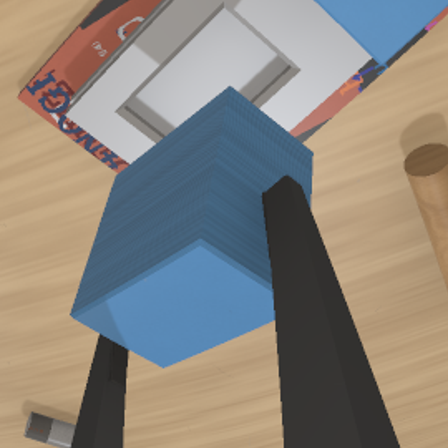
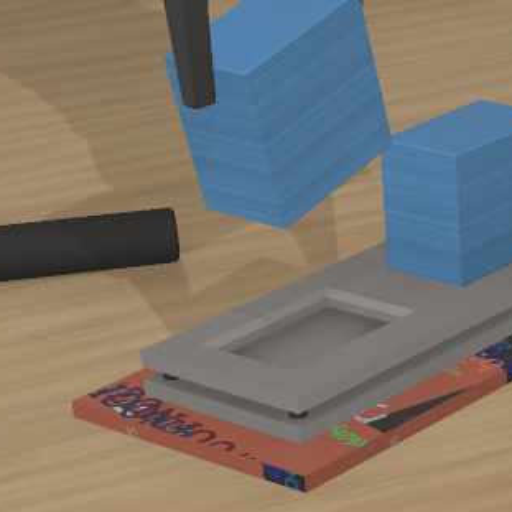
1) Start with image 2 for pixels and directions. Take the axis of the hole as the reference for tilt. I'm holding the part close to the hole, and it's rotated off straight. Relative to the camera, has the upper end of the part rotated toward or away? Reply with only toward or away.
toward
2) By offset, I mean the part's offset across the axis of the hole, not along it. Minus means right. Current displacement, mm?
-0.8 mm
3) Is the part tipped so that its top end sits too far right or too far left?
left
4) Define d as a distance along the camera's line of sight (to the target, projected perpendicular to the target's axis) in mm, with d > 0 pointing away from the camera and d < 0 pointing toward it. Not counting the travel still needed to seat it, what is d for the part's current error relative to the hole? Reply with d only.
1.4
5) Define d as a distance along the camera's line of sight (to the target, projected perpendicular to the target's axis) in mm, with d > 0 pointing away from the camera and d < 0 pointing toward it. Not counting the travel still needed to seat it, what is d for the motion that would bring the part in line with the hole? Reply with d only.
-1.4
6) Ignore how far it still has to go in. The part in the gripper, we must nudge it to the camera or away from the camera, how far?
To the camera, 1.4 mm.
